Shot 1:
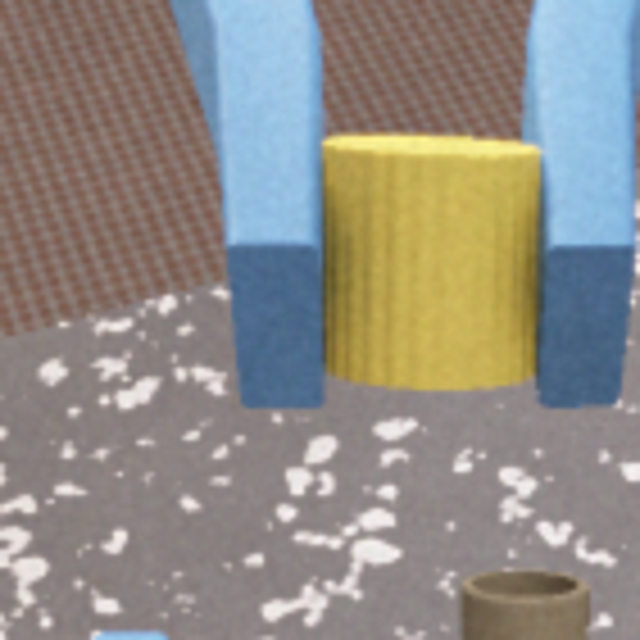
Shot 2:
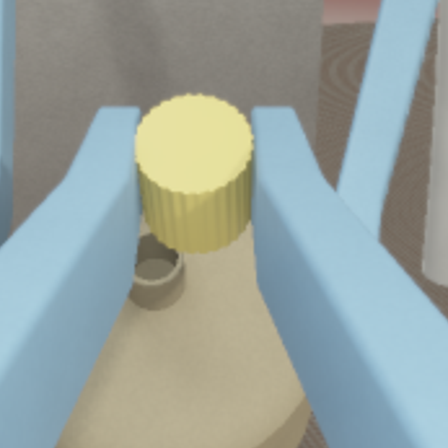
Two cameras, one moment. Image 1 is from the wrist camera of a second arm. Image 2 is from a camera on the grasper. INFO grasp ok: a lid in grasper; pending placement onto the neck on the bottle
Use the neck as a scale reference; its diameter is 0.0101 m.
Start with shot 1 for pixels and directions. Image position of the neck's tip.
(525, 584)
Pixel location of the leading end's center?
(428, 369)
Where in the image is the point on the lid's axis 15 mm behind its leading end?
(432, 167)
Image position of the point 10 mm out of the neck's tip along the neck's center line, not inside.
(526, 458)
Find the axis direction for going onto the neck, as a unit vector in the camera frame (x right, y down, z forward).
[-0.02, 0.97, 0.26]
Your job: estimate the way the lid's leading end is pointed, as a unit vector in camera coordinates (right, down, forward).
[-0.05, 0.95, 0.30]
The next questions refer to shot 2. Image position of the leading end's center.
(198, 205)
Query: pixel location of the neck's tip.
(152, 256)
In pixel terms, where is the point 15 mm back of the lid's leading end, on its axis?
(193, 149)
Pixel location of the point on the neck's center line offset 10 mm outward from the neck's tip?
(148, 227)
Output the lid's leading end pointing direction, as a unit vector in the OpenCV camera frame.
[0.03, 0.58, 0.81]
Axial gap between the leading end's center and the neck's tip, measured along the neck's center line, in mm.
16.8 mm
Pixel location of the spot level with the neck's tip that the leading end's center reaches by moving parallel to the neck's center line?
(199, 256)
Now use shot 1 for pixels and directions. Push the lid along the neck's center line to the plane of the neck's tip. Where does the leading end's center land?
(428, 584)
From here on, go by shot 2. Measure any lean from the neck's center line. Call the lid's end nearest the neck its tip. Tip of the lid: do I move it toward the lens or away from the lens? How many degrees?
Away from the lens, 3°
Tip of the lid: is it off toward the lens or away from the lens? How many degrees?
Toward the lens, 3°
